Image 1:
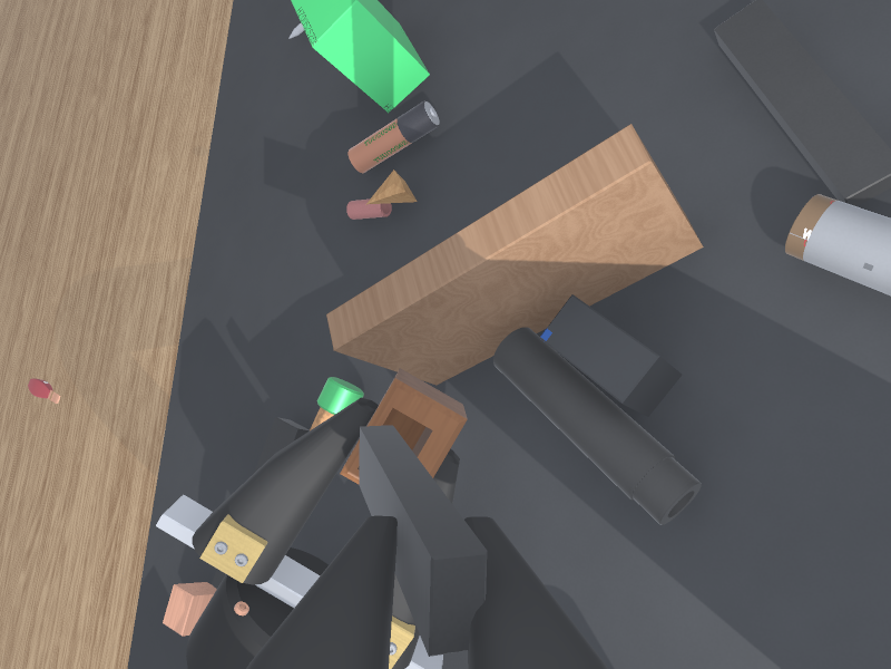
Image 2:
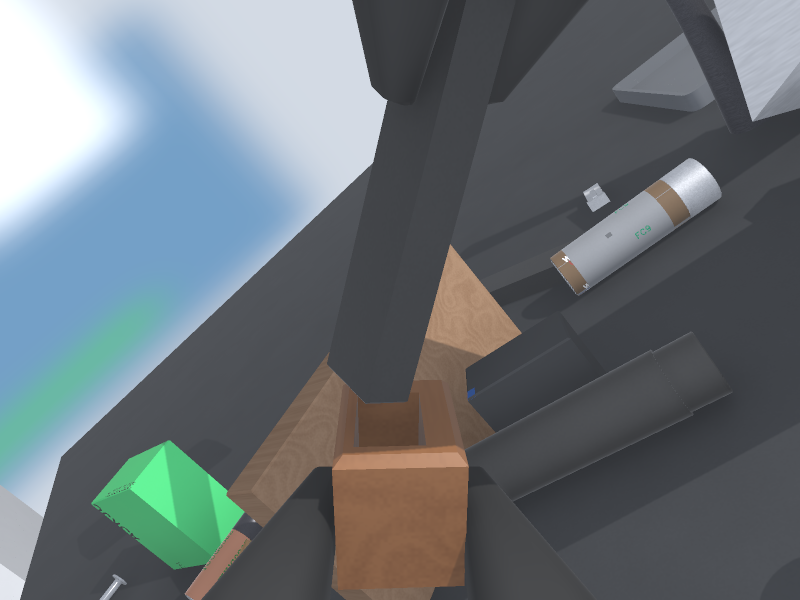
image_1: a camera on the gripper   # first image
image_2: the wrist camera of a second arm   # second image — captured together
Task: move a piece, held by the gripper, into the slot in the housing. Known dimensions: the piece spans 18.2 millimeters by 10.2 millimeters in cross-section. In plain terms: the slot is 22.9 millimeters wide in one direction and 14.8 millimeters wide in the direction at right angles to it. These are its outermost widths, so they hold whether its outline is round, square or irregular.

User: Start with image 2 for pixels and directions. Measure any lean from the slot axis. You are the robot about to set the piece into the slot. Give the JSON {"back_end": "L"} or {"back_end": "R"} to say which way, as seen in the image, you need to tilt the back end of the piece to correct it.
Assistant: {"back_end": "L"}
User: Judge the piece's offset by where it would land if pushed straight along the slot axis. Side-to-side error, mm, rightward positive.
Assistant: -5.0 mm
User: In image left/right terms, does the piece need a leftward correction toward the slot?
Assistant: No
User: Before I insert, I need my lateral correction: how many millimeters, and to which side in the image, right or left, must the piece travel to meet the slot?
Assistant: 5.0 mm, right
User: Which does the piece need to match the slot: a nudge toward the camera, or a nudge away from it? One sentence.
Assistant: It needs a nudge away from the camera.
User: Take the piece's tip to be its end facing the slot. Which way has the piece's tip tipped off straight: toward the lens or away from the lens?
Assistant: Toward the lens, by 4°.
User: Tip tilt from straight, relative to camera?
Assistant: 4° toward the camera.
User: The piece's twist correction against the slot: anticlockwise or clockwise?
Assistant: The twist correction is clockwise.
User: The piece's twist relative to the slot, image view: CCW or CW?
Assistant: CCW
